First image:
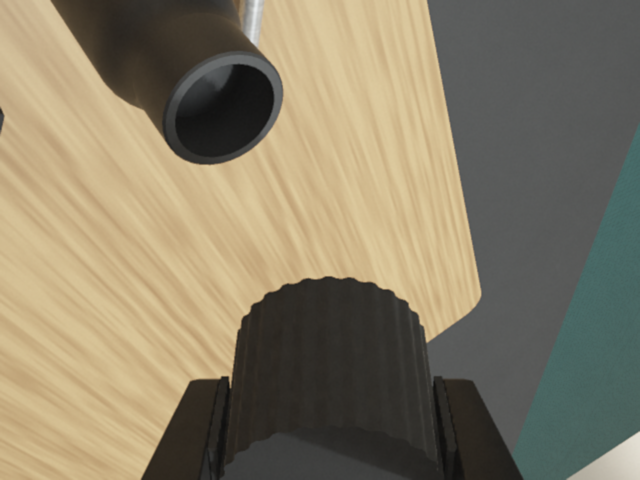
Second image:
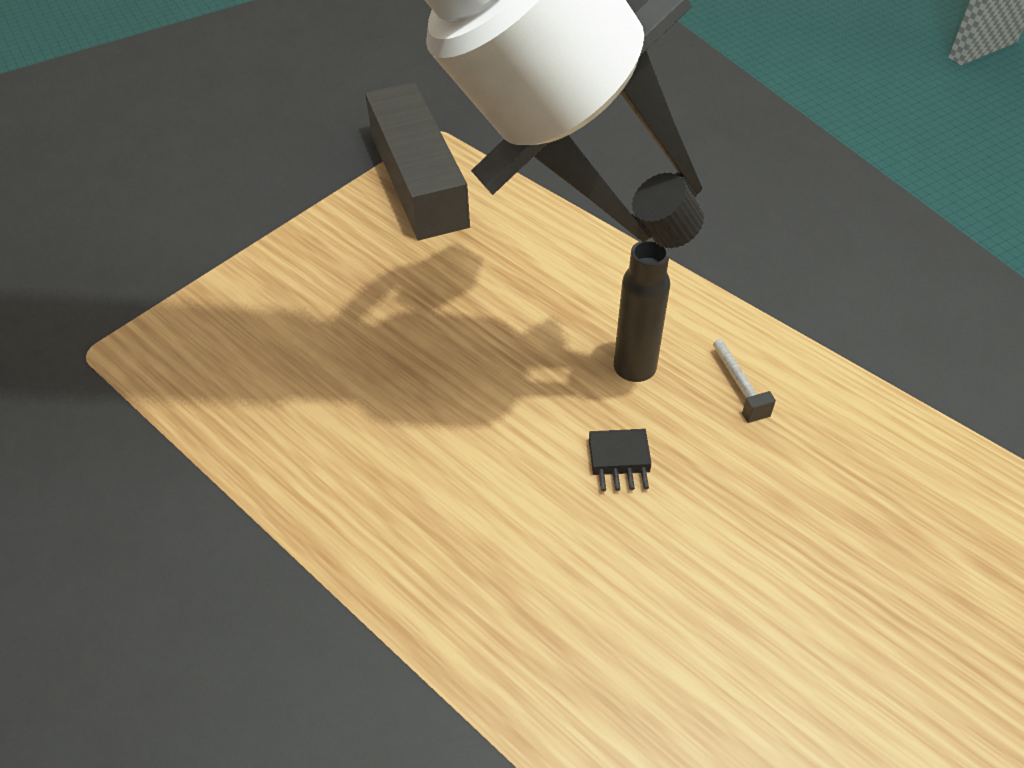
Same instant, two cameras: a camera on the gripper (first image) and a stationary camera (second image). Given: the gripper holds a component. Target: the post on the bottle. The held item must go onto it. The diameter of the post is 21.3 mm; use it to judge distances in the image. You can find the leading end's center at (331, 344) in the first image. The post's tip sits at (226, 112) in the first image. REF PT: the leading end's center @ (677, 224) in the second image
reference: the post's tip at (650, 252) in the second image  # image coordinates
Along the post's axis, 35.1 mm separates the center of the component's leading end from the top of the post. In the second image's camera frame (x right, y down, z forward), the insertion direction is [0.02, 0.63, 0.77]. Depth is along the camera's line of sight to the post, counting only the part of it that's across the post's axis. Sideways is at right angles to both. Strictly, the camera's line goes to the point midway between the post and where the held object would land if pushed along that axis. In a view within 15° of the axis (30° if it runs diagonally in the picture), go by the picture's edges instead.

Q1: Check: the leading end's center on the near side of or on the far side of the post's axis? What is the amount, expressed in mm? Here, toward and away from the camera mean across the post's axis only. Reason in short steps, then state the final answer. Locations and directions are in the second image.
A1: The second image: leading end at (677, 224), post at (650, 252)
The first image: leading end at (331, 344), post at (226, 112)
Let g be the gap along the axis, d the offset away from the second image's camera, and s the offset to the right in the second image
s ≈ 12.0 mm
In the second image it looks 15.3 mm out along the axis: 0.74 g + 0.67 d - 0.01 s = 15.3
In the first image it looks -9.5 mm across the axis (right is positive): 0.92 d + 0.4 s = -9.5
Solving: g = 34.9 mm, d = -15.5 mm
So: 15.5 mm to the near side

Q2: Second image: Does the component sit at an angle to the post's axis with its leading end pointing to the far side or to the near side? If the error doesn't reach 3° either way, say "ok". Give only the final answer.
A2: far side
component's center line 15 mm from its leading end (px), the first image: (331, 428)
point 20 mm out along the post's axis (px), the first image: (286, 187)
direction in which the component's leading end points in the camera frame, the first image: [0.00, -0.65, 0.76]
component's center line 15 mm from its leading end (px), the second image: (666, 207)
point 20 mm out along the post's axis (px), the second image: (654, 224)
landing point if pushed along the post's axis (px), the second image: (669, 274)
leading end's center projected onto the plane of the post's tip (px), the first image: (229, 202)

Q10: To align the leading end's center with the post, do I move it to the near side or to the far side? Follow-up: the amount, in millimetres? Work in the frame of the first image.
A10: 17.7 mm to the near side

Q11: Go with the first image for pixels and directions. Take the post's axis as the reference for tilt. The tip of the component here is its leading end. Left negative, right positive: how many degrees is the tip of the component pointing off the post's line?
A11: 25°

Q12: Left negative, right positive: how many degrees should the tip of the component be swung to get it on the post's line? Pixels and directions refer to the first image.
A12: -25°
